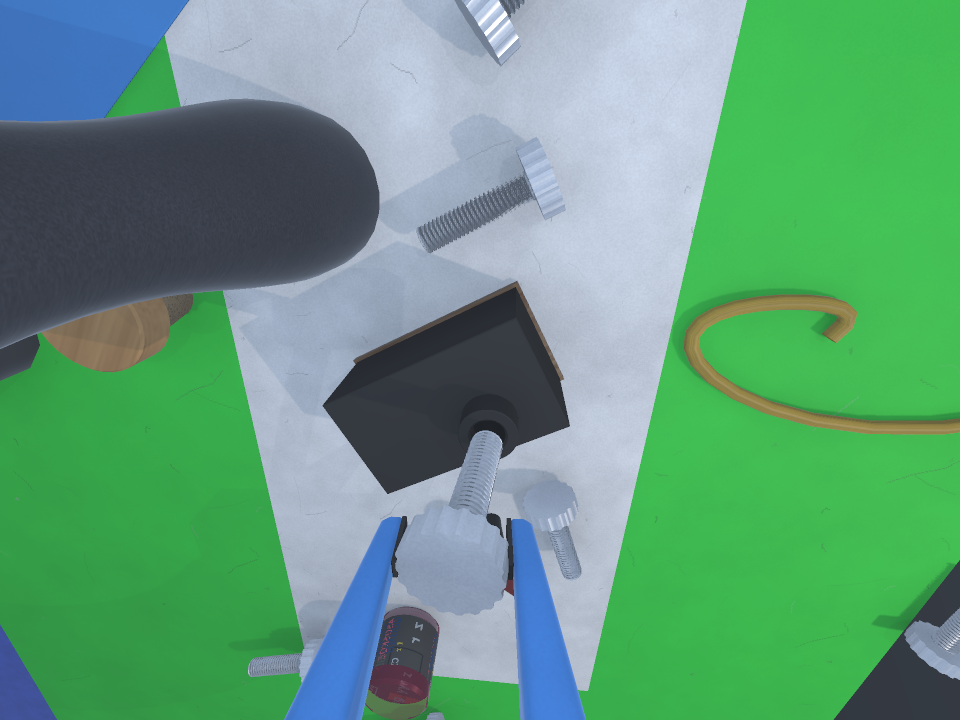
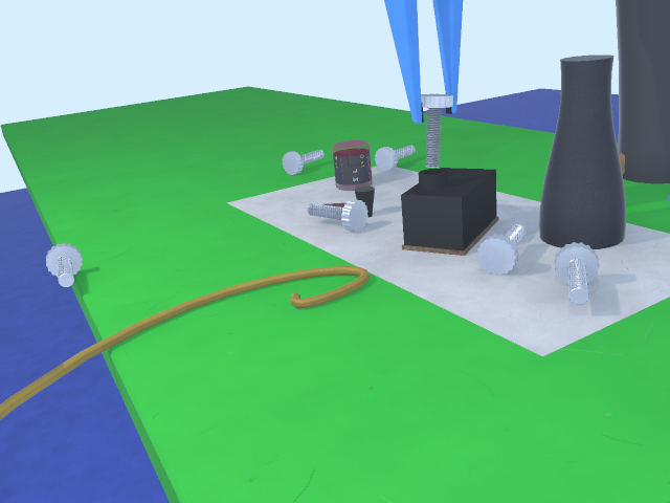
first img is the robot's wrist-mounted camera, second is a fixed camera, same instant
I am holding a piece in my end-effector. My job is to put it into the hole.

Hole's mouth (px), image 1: (487, 436)
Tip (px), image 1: (487, 443)
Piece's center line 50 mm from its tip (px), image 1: (455, 553)
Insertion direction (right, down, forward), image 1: [0.07, -0.41, 0.91]
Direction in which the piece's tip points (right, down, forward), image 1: [0.18, -0.40, 0.90]
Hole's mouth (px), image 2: (432, 171)
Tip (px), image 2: (432, 166)
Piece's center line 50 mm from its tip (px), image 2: (434, 104)
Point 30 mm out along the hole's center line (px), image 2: (430, 135)
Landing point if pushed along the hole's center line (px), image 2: (432, 171)
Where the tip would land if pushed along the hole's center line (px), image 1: (487, 436)

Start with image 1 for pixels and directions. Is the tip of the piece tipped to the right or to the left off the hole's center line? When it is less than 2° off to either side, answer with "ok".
Right

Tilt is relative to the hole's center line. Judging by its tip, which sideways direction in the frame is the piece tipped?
Right

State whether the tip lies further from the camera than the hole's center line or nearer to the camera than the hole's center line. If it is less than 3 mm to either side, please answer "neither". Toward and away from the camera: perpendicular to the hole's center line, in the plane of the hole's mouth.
neither

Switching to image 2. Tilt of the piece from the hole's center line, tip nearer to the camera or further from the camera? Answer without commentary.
Nearer
